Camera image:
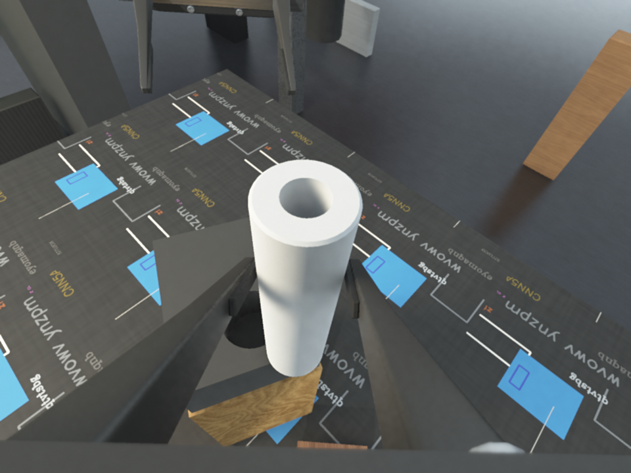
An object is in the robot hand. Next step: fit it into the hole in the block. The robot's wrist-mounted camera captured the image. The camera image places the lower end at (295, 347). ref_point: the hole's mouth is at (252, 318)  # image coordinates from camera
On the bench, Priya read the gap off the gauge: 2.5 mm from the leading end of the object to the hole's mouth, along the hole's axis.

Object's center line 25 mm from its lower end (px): (296, 328)
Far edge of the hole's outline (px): (250, 291)
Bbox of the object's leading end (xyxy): [267, 320, 323, 376]
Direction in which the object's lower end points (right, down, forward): [-0.07, 0.58, 0.81]
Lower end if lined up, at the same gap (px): (251, 316)
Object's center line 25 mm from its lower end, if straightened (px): (295, 327)
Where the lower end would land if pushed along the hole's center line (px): (295, 349)
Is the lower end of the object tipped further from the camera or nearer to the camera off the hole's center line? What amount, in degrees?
Further, 1°
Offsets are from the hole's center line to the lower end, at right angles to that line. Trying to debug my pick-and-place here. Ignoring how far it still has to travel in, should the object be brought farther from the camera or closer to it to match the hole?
Farther
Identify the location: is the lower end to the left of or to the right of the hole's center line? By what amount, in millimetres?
Right, 19 mm
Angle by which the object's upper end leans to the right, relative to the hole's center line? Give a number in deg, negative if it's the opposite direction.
0
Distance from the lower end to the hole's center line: 27 mm
